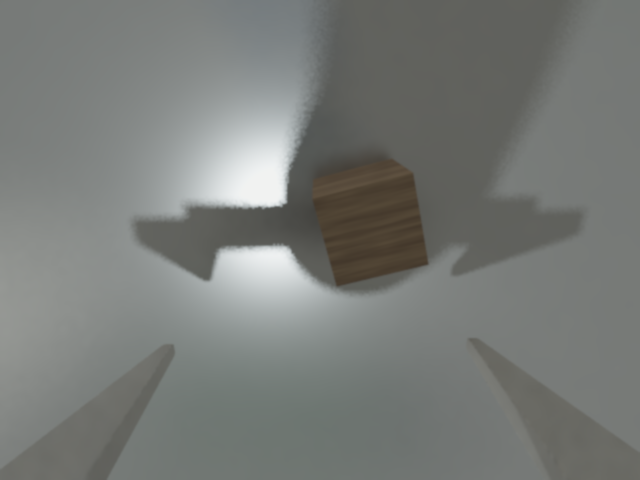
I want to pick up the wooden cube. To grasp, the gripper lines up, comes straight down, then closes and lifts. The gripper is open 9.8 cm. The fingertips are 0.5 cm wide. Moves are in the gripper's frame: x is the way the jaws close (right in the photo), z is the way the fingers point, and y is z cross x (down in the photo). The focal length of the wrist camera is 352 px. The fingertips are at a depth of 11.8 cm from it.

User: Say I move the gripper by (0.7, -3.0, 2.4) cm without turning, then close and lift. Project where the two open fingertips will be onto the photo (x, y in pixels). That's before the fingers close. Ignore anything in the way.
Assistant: (205, 239) and (469, 234)

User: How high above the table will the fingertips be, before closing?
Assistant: 1.2 cm

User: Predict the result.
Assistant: It's held firmly, and lifts cleanly.
